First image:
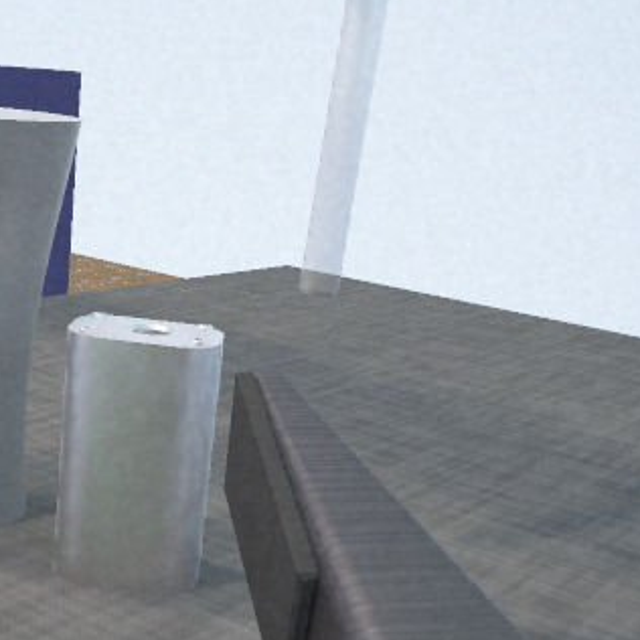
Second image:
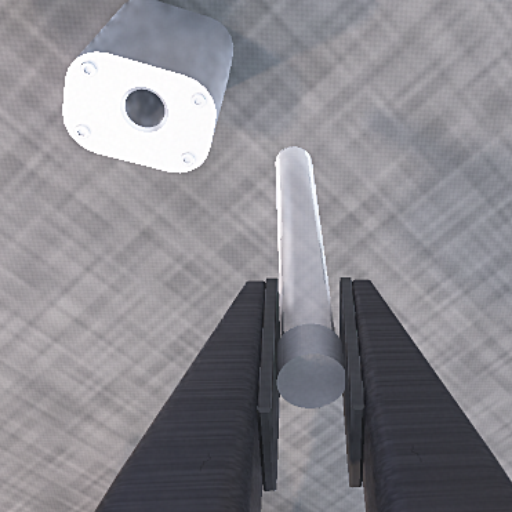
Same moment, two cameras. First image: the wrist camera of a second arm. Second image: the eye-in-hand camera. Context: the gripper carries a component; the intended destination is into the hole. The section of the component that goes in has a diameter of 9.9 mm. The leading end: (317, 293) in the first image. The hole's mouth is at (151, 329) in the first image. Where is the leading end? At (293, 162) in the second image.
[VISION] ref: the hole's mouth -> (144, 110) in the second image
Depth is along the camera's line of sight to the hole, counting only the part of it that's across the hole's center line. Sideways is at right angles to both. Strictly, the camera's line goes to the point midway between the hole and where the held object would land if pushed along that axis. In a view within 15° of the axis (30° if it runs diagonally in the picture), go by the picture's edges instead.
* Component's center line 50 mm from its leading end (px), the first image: (352, 88)
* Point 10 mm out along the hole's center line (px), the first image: (154, 291)
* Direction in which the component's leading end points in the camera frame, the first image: [-0.12, 0.94, 0.31]
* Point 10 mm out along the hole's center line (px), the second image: (137, 122)
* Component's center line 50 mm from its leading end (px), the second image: (301, 251)
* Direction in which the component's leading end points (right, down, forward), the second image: [-0.14, -0.58, 0.81]
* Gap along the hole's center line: 13.8 mm
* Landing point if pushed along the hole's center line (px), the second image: (294, 143)
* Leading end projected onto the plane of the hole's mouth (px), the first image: (310, 346)
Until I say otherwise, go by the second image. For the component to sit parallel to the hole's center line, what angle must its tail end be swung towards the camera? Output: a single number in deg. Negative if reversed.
-1
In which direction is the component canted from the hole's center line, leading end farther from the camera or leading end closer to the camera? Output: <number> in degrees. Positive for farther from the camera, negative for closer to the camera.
+1
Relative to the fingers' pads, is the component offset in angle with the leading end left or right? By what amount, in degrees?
Left, 2°
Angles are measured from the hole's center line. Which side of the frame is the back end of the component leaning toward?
Right
